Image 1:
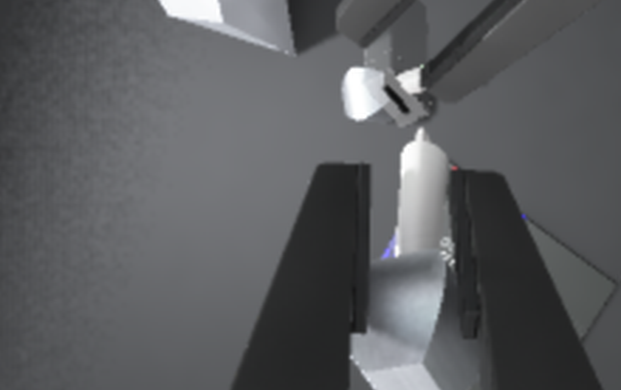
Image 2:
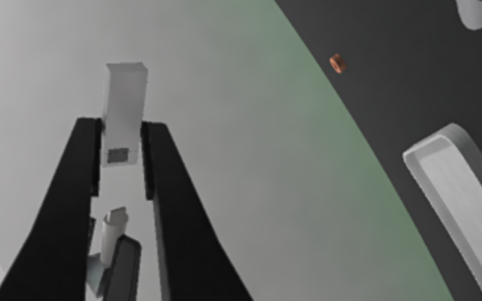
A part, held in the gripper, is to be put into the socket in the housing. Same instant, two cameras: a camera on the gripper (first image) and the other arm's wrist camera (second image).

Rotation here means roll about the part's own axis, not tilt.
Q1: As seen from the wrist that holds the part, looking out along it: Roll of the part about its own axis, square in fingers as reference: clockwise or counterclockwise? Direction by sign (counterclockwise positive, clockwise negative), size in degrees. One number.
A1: +26
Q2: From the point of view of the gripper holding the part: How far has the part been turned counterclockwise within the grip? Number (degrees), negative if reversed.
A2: +26
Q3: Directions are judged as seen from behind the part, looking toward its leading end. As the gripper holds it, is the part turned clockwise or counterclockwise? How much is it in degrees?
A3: 26 degrees counterclockwise
